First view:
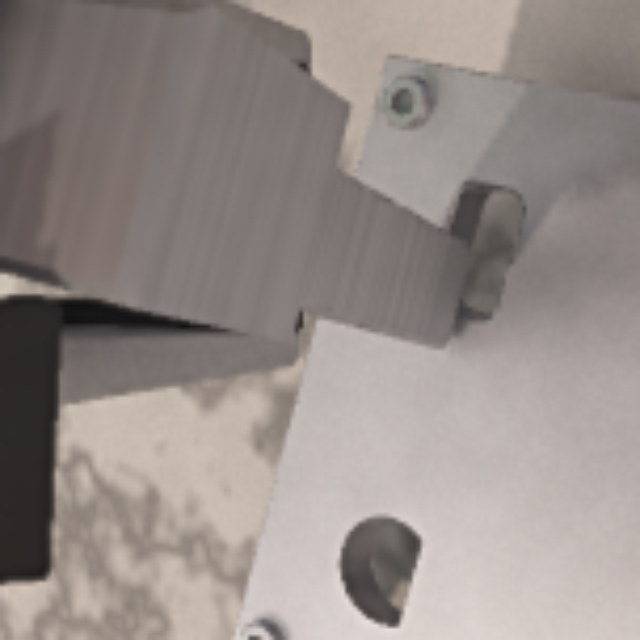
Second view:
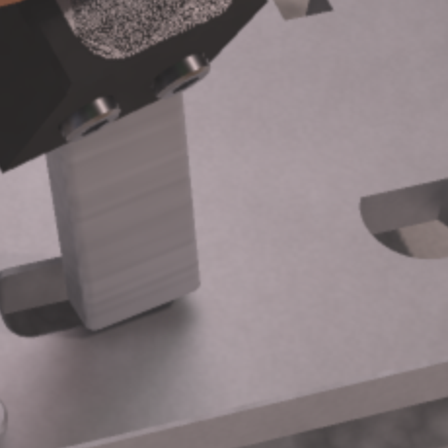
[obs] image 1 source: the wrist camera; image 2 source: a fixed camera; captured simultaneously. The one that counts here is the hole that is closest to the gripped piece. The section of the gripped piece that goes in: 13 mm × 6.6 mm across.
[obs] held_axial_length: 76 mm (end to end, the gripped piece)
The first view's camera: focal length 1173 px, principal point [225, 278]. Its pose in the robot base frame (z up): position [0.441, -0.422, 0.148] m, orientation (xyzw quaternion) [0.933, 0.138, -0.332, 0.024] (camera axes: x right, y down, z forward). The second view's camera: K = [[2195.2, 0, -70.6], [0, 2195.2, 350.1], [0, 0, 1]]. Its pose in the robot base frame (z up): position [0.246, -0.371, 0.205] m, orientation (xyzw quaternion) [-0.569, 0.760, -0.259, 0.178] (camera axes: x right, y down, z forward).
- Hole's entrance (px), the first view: [475, 250]
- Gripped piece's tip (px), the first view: [434, 292]
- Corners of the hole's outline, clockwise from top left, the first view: [461, 180], [525, 196], [489, 322], [427, 301]
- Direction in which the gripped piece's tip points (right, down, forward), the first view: [0.47, 0.14, 0.87]
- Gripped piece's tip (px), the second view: [134, 292]
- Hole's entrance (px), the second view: [70, 291]
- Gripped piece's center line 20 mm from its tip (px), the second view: [116, 151]
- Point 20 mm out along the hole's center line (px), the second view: [85, 164]
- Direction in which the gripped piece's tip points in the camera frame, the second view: [0.15, 0.67, 0.73]
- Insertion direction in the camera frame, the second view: [-0.02, 0.60, 0.80]
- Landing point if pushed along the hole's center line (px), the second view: [132, 300]
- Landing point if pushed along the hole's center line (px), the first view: [440, 292]
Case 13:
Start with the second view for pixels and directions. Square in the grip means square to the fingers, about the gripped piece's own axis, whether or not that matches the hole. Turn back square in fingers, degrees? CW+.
-11°
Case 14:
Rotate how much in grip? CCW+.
+11°
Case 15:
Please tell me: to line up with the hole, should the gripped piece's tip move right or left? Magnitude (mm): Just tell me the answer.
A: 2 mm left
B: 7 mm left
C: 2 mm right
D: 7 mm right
B
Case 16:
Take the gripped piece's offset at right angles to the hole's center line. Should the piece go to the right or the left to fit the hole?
It should go to the left.
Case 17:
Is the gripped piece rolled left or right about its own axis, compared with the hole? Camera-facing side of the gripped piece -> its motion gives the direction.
Right
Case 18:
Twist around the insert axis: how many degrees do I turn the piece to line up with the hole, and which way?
5°, clockwise
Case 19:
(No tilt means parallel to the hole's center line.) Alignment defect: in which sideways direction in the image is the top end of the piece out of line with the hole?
Left
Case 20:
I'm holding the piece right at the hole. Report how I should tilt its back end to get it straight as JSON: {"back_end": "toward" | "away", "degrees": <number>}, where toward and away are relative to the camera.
{"back_end": "toward", "degrees": 4}
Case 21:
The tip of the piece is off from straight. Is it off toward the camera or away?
toward
